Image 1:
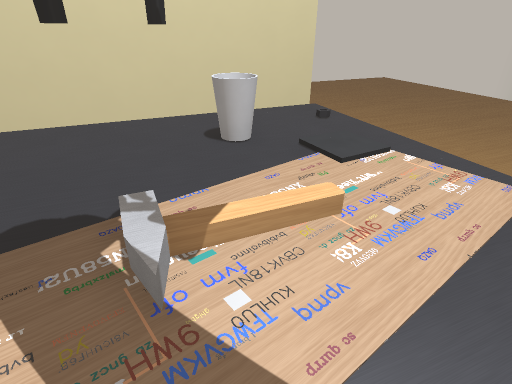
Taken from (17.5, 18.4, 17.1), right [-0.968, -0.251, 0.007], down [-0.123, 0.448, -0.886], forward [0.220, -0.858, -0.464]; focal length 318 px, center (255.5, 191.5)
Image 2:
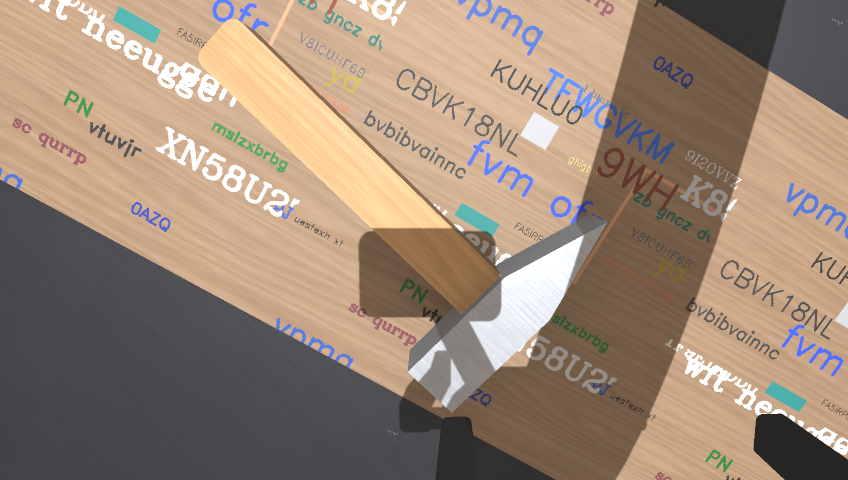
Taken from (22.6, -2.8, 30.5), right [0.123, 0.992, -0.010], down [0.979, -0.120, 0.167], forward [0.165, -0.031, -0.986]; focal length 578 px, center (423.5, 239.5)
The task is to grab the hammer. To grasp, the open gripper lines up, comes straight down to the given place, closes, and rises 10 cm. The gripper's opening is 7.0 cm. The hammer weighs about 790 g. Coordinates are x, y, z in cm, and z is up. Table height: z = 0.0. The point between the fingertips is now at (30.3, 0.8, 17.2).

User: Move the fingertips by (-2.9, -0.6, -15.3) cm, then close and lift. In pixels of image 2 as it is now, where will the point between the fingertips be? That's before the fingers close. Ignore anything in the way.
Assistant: (500, 229)

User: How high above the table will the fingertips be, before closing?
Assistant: 1.9 cm

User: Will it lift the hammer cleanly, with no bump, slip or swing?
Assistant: No

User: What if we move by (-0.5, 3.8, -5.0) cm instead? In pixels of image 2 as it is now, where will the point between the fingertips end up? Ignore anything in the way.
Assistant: (679, 333)

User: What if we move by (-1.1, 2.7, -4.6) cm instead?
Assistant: (650, 321)

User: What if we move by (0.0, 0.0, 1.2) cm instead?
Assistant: (627, 461)

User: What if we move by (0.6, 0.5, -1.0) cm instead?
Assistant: (621, 435)

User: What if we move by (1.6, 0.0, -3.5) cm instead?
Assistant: (581, 427)

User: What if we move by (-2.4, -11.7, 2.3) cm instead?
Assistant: (72, 445)
